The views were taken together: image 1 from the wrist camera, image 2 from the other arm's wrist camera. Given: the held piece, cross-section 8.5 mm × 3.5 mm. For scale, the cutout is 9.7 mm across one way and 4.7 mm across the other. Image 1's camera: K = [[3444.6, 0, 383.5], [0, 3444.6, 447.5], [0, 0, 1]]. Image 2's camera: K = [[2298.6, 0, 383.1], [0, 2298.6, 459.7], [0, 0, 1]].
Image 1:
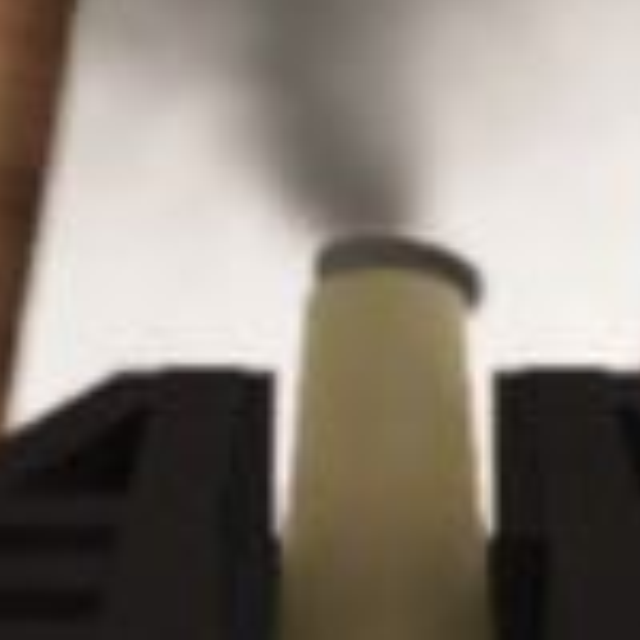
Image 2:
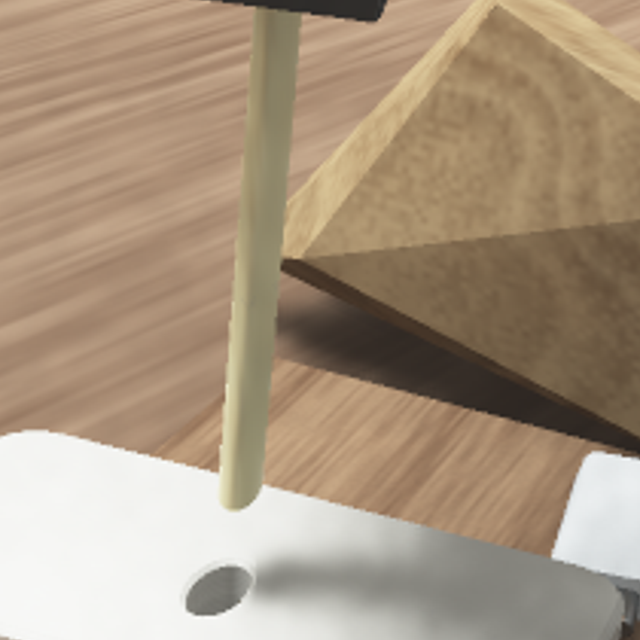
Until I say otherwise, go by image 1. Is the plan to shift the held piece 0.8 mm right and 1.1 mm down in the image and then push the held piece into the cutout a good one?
Not yet. Roll the held piece 11 degrees clockwise, as seen from its tail end. Then make that move, and slide it straight in.
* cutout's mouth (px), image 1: [398, 279]
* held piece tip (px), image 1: [384, 301]
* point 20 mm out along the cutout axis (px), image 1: [400, 374]
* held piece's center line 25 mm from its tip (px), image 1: [384, 435]
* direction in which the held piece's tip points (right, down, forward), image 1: [0.00, -0.28, 0.96]
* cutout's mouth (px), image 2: [218, 586]
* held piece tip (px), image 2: [240, 489]
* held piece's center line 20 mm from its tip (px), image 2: [257, 276]
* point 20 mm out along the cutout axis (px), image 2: [234, 382]
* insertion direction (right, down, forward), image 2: [-0.10, 0.88, 0.46]
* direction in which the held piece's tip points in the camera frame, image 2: [-0.10, 0.88, 0.46]
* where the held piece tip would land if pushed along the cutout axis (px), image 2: [232, 584]
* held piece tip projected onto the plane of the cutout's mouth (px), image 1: [384, 259]
